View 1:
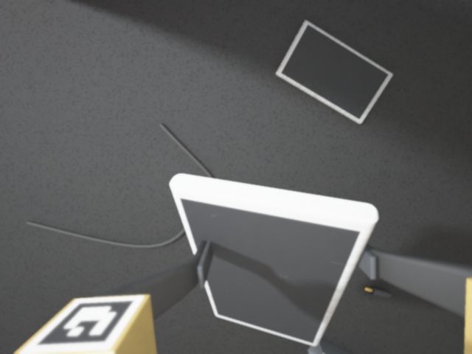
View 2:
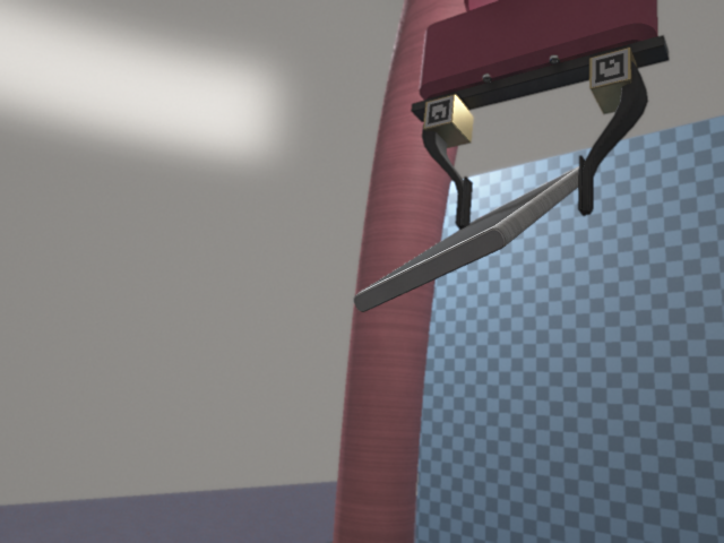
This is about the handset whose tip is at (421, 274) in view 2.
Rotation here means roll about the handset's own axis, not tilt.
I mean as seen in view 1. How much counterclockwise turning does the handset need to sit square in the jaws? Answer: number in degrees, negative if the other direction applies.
+18
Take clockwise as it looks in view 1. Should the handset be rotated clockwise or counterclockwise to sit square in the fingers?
Counterclockwise
